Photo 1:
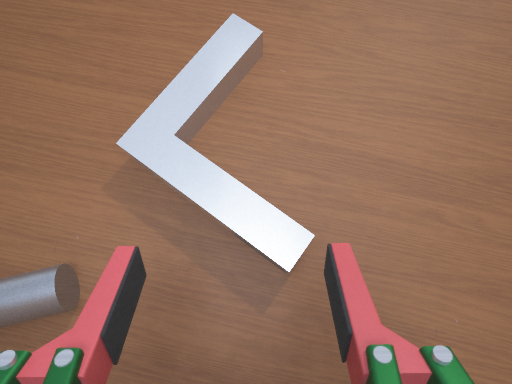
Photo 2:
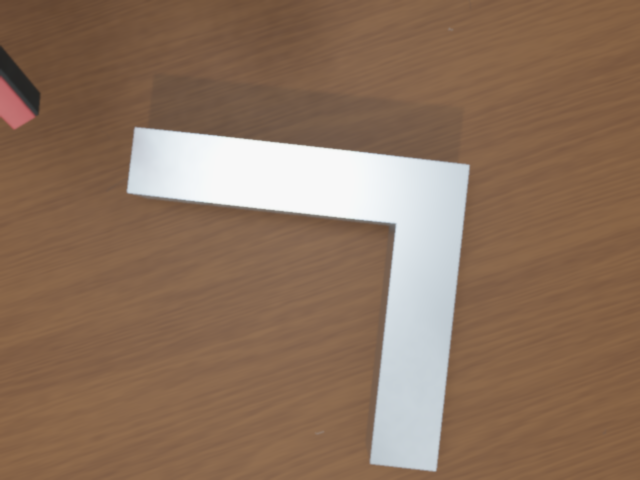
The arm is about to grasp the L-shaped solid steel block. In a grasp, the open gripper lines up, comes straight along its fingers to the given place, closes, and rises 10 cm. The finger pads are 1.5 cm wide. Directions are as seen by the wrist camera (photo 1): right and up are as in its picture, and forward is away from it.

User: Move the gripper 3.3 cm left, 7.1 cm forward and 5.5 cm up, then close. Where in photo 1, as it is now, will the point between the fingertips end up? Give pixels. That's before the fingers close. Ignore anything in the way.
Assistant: (184, 139)

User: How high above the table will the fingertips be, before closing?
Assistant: 3.5 cm

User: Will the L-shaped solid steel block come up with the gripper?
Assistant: No.

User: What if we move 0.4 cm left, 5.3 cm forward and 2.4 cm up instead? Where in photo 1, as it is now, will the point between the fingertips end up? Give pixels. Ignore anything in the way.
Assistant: (232, 195)

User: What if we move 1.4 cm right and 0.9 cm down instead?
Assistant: (270, 283)

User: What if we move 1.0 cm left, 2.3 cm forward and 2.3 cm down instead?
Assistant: (213, 302)
